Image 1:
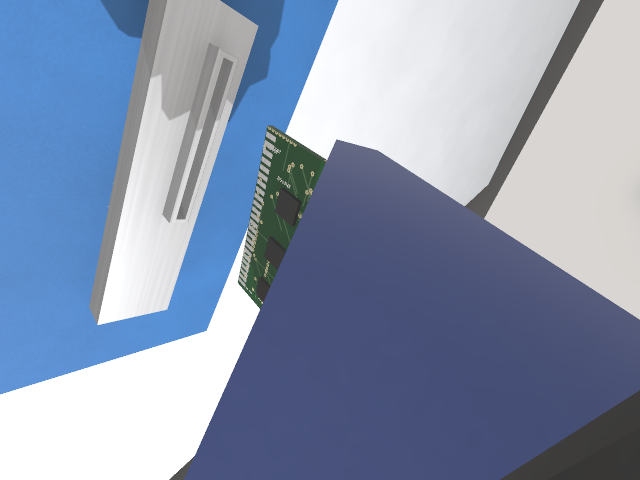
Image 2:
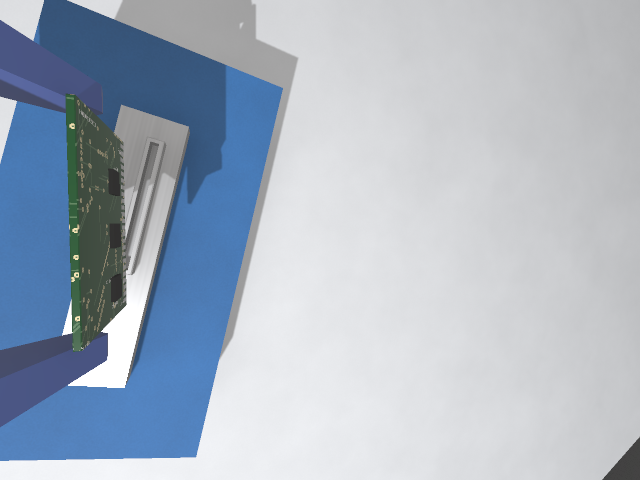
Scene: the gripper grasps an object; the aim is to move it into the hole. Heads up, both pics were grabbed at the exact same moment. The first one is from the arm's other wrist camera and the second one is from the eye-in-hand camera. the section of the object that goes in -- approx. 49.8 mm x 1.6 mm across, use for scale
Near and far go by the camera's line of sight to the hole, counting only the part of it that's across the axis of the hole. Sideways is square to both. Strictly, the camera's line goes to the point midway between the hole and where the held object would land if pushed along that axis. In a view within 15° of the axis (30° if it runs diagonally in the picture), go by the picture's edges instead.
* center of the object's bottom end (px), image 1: (252, 216)
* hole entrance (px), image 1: (202, 147)
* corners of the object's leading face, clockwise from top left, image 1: (266, 127), (271, 127), (241, 279), (237, 281)
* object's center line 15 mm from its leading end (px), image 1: (286, 247)
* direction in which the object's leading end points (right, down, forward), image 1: [-0.66, -0.56, 0.50]
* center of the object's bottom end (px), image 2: (122, 224)
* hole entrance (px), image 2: (139, 205)
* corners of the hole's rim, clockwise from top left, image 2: (150, 141), (159, 143), (127, 270), (118, 269)
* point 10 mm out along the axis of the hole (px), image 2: (133, 204)
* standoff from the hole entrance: 28.4 mm
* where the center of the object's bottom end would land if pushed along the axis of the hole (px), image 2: (140, 224)
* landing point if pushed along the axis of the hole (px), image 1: (201, 170)

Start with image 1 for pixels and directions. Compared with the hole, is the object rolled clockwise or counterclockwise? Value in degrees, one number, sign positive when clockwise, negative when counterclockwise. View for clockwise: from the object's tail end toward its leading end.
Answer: -13

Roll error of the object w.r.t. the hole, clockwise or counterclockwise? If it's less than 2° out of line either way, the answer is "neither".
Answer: counterclockwise

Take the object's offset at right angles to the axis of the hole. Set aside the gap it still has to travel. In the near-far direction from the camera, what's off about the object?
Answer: It's too far from the camera.

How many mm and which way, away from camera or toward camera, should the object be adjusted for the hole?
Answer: 5.2 mm toward the camera.
